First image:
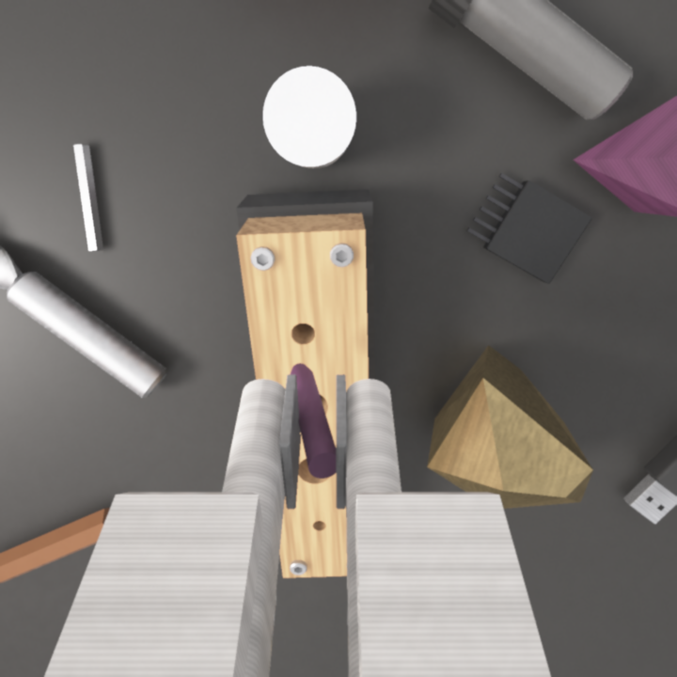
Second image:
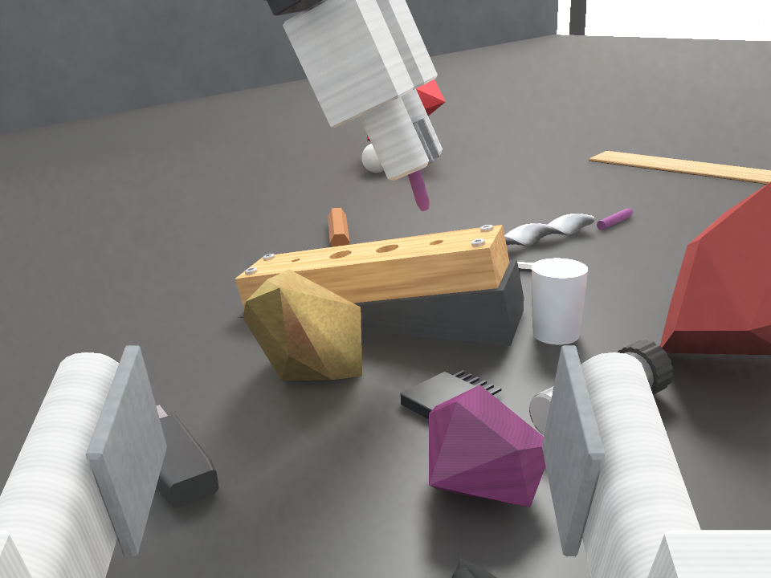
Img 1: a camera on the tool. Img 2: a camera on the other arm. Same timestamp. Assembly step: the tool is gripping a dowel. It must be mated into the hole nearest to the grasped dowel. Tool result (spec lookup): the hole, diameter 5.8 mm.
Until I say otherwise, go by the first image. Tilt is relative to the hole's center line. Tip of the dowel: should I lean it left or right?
Right.
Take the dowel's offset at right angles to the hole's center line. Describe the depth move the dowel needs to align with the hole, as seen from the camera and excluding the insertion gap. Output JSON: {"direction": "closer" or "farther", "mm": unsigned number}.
{"direction": "closer", "mm": 2}
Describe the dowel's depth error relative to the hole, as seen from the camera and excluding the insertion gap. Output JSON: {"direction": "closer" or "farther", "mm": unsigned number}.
{"direction": "farther", "mm": 2}
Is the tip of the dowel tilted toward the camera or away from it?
away
